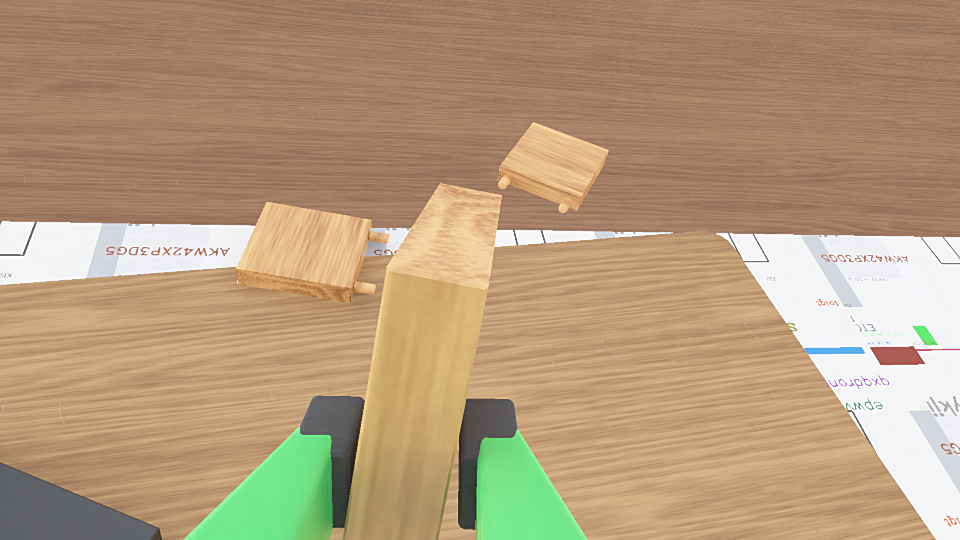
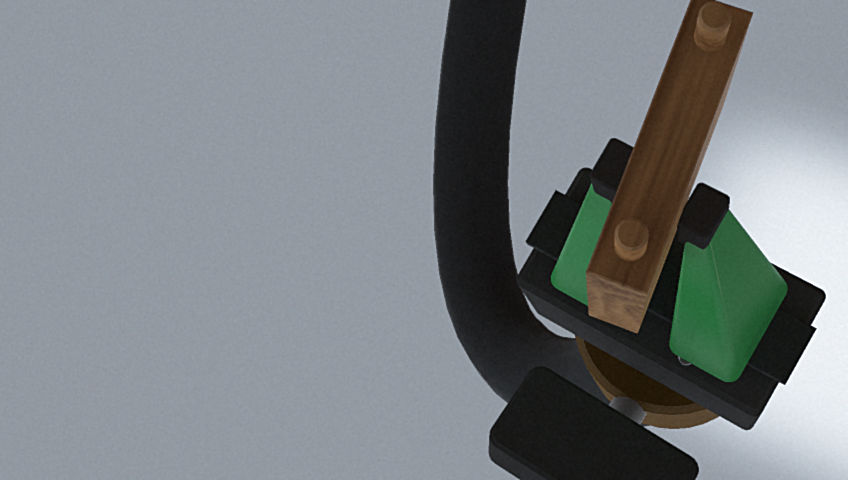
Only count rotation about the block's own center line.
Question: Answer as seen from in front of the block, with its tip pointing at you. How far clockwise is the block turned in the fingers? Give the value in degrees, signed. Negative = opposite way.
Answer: -9
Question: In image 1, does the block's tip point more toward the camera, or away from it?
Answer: Away
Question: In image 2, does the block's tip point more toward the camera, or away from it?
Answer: Toward
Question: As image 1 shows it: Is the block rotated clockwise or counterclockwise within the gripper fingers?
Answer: Clockwise
